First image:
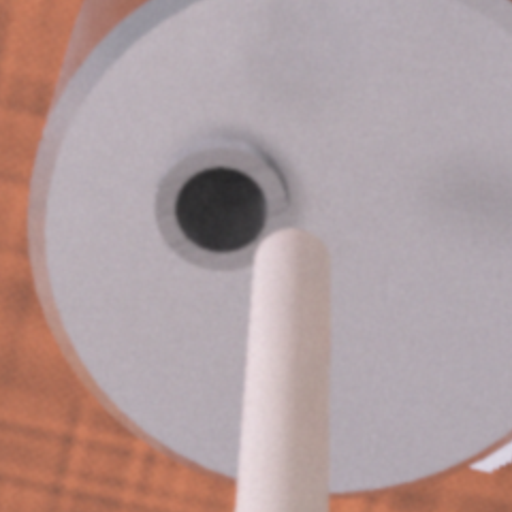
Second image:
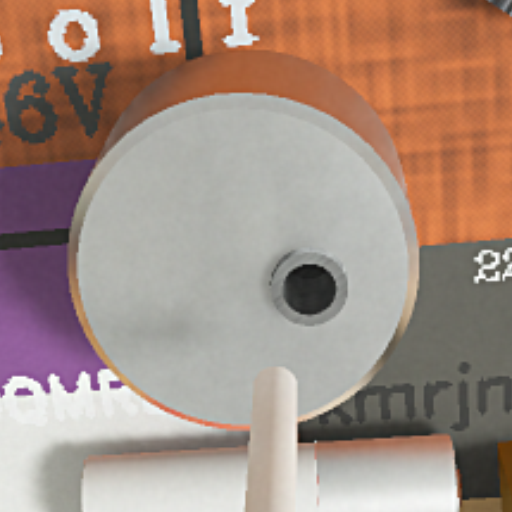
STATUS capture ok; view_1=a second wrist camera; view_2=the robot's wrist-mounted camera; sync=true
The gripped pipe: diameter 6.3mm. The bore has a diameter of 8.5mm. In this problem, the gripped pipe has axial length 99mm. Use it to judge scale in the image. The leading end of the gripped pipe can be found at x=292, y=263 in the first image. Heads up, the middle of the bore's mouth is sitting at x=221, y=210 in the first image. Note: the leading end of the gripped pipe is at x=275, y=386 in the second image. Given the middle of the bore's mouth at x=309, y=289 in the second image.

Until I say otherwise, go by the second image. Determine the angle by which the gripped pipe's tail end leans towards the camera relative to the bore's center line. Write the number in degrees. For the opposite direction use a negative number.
0
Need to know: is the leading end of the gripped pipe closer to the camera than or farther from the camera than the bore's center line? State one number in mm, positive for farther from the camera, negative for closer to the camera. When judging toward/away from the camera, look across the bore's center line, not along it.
6.7
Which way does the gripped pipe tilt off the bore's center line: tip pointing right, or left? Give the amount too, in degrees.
0°
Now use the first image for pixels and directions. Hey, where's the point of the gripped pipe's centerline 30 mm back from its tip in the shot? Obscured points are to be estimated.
x=285, y=437
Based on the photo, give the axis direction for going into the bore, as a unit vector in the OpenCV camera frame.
[0.04, -0.50, 0.87]
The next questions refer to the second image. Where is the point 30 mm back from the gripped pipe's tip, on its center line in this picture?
x=271, y=484
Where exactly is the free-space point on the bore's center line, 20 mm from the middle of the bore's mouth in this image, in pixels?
x=310, y=338
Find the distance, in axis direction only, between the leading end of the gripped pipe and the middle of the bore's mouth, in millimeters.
21.9 mm
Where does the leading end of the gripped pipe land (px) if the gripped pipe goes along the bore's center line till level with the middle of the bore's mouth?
x=277, y=329
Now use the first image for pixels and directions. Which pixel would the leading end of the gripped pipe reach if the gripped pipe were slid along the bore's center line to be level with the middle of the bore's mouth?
x=297, y=163
